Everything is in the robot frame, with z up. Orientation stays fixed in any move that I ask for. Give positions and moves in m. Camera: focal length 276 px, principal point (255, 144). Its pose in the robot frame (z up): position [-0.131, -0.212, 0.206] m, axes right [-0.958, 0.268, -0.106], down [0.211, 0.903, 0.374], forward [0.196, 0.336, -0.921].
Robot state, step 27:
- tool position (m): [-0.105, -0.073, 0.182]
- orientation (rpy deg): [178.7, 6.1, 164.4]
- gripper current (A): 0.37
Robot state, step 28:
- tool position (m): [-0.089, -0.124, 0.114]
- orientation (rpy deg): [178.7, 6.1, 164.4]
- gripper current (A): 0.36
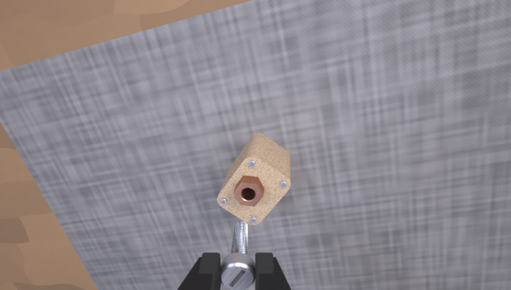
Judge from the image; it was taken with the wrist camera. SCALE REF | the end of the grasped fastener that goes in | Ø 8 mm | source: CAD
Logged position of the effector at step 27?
[-0.105, -0.073, 0.182]
